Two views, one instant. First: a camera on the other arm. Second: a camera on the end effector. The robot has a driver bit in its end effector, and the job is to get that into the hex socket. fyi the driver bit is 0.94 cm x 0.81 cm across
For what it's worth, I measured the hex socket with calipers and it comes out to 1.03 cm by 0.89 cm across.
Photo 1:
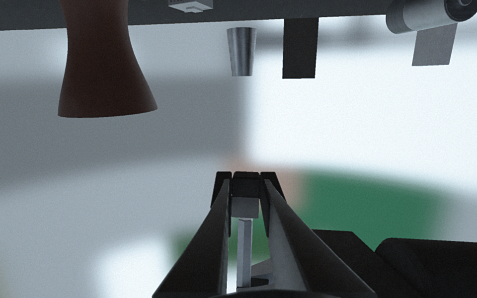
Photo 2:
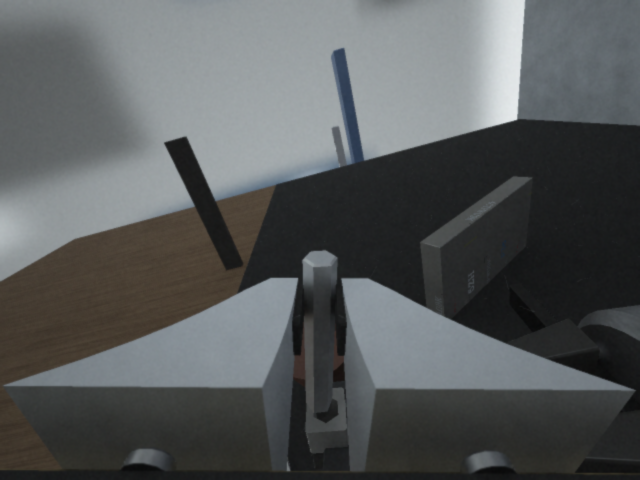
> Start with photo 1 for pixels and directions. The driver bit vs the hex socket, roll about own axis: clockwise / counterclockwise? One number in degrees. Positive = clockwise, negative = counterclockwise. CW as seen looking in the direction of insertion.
22
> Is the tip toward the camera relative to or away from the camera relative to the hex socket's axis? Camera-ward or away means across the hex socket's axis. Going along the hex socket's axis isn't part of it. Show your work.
Photo 1: tip at (245, 218), hex socket at (245, 212)
Photo 2: tip at (319, 402), hex socket at (325, 408)
Let g be the gap along the axis, d the offset away from photo 1's camera, and s the offset to the right in photo 1
s ≈ 0.3 mm
In photo 1 it looks 3.3 mm out along the axis: 0.92 g - 0.4 d = 3.3
In photo 2 it looks -1.9 mm across the axis (right is positive): -0.98 d - 0.2 s = -1.9
Solving: g = 4.4 mm, d = 1.9 mm
Answer: Away
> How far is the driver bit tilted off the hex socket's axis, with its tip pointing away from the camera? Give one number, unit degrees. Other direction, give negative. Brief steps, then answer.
Tip at (245, 218)
30 mm back along its center line: (244, 266)
If it were straight, that would be at (244, 263)
The difference has a component of 4.0 px toward the camera
At about 0.99 px/mm, that's 4.0 / 0.99 = 4.0 mm
Its rear end leans asin(4.0 / 30) = 8° that way, so its tip points away from the camera
Answer: 8
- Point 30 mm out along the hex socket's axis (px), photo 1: (244, 258)
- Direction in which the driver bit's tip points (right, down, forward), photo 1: [0.03, -1.00, -0.03]
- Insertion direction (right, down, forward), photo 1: [0.02, -0.99, -0.17]
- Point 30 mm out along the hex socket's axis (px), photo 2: (314, 348)
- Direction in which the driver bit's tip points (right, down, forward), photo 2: [-0.01, 0.91, 0.42]
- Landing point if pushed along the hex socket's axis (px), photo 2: (320, 409)
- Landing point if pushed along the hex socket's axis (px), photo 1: (245, 211)
